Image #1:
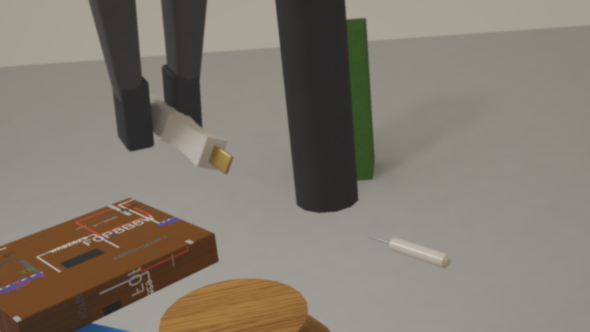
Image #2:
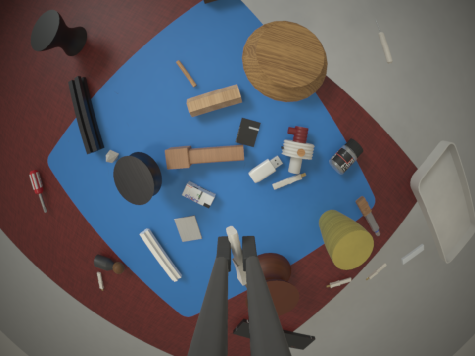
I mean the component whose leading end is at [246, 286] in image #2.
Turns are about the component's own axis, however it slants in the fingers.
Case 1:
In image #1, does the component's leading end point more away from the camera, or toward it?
toward

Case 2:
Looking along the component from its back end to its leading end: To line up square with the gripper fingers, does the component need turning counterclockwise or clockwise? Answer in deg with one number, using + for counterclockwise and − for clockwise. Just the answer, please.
-26
